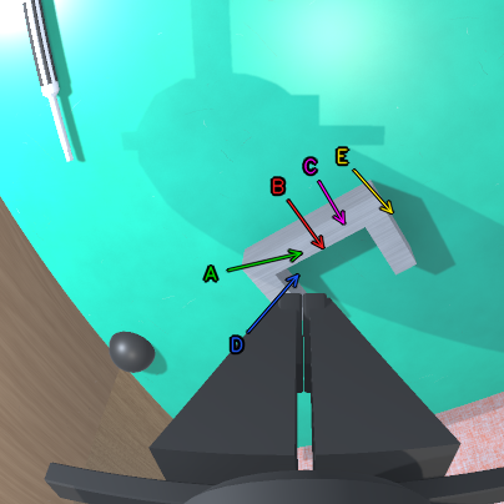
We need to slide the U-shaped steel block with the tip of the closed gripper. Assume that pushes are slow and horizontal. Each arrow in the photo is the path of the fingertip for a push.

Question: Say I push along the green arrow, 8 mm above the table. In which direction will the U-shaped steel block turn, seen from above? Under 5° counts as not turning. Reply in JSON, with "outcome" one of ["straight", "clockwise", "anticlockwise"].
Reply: {"outcome": "straight"}
